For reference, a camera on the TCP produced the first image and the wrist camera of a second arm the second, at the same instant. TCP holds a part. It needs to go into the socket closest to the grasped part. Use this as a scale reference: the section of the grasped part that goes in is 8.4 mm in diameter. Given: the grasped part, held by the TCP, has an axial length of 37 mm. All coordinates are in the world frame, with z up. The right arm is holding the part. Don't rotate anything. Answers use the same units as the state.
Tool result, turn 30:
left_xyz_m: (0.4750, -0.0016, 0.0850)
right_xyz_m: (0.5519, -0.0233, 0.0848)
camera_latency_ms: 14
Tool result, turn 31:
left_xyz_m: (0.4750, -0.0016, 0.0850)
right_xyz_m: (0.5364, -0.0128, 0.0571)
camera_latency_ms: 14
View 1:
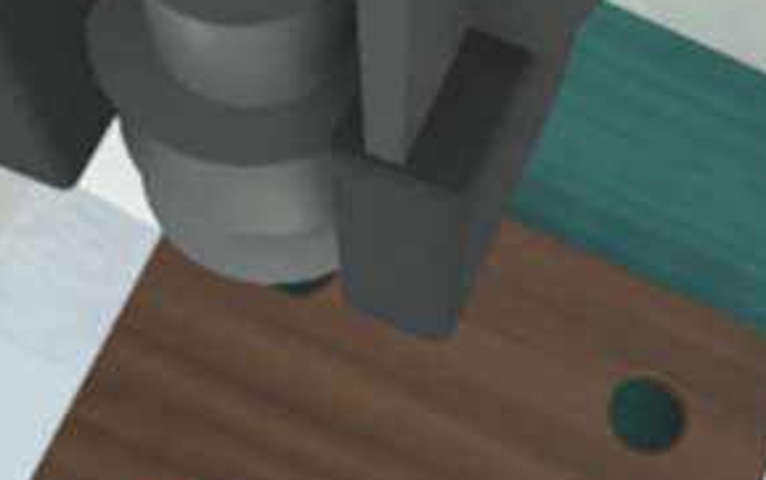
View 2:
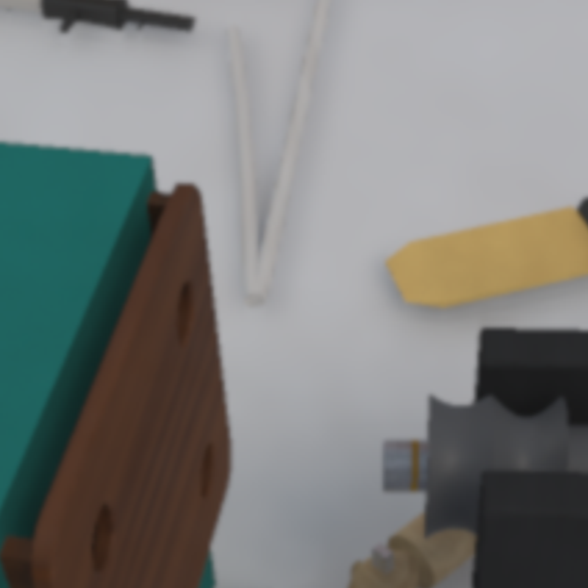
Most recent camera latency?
14 ms
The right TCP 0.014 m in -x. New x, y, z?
(0.5224, -0.0128, 0.0571)
